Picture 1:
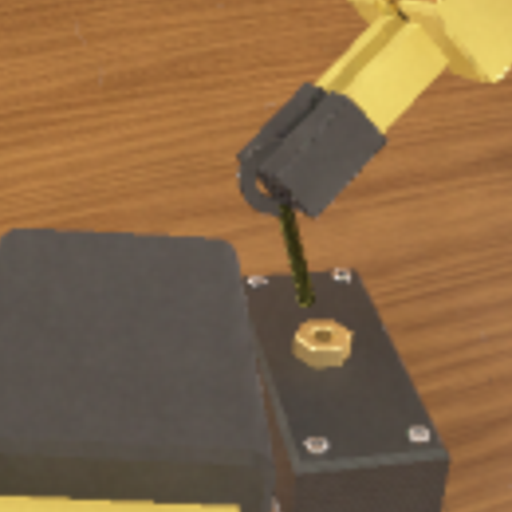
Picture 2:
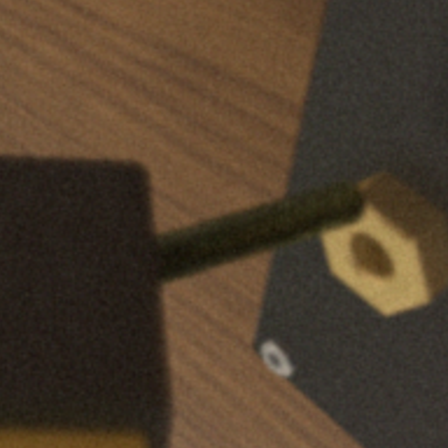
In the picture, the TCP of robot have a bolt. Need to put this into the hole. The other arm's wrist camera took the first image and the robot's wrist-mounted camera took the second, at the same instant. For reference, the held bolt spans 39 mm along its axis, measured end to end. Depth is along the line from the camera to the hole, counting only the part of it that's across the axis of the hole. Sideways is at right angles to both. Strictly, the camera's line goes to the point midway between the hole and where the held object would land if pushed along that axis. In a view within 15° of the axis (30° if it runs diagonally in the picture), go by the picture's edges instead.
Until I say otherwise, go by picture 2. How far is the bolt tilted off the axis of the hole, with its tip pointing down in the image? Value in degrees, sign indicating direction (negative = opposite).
16

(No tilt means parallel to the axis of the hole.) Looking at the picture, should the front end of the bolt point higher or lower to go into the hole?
higher

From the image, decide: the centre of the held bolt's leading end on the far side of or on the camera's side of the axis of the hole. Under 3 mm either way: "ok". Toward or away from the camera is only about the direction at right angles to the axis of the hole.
Camera's side

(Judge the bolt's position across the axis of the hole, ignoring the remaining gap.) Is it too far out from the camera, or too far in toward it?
Too far in toward the camera, 7 mm.

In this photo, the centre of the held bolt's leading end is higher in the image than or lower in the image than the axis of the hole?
Higher

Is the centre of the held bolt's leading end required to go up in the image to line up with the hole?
No
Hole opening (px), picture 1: [323, 334]
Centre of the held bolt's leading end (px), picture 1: [307, 303]
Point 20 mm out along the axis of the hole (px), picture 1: [329, 255]
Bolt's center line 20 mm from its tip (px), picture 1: [288, 221]
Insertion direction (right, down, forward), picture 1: [0.00, 0.81, 0.59]
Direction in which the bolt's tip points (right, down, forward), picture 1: [0.25, 0.86, 0.44]
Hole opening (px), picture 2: [368, 258]
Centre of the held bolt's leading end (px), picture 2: [351, 201]
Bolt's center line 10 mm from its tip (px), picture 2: [258, 229]
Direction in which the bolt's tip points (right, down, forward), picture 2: [0.86, -0.20, 0.47]
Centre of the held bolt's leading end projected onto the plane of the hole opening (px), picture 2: [371, 185]
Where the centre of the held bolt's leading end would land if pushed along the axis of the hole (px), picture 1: [306, 313]

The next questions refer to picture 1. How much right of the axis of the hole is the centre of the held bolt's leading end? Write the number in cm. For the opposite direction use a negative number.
-0.4

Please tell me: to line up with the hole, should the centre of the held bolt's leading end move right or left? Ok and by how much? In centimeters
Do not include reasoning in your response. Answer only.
0.4 cm right
